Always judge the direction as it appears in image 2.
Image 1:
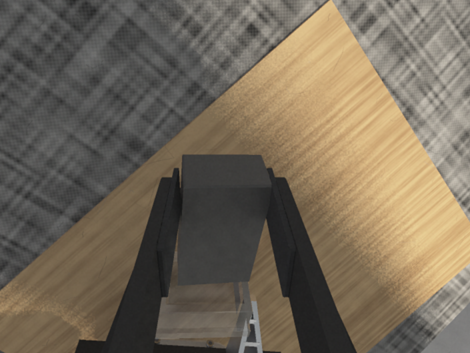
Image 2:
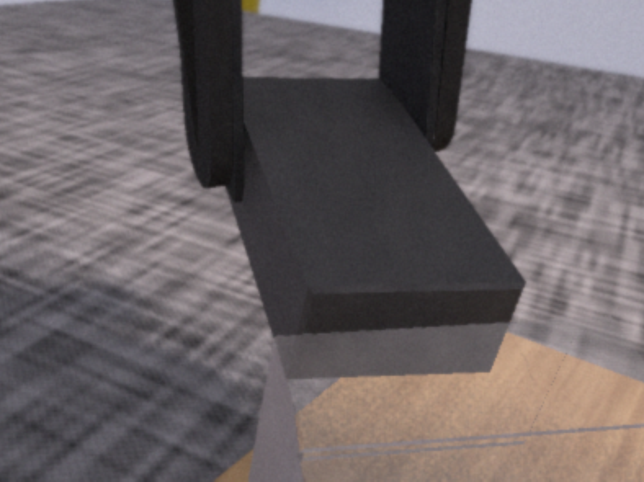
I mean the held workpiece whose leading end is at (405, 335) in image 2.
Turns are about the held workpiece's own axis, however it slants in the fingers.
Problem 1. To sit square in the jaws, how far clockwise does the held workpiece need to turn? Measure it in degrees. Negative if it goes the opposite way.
-7

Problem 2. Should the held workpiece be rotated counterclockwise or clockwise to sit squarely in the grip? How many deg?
counterclockwise, 7 degrees
